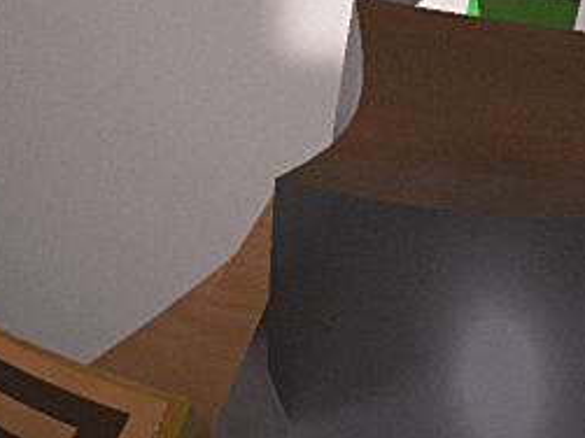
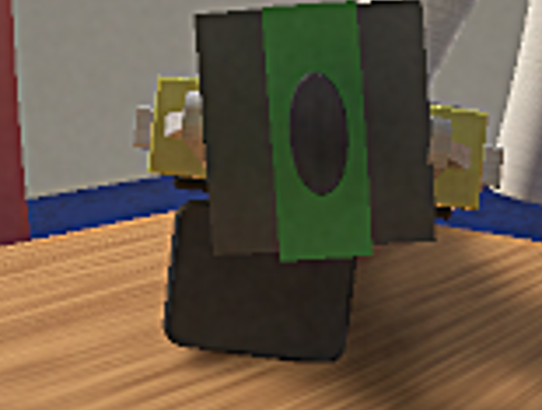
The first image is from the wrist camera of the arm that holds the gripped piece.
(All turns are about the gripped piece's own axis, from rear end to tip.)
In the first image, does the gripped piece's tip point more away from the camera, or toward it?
Away
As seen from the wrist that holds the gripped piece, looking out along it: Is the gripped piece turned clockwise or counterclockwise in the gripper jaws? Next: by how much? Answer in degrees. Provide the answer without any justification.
Clockwise, 10 deg
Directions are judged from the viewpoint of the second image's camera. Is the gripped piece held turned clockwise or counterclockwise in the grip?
Counterclockwise
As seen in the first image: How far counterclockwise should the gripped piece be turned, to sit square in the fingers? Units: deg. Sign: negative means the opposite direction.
10
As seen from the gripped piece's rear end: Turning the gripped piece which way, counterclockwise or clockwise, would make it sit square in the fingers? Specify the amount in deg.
Counterclockwise, 10 deg
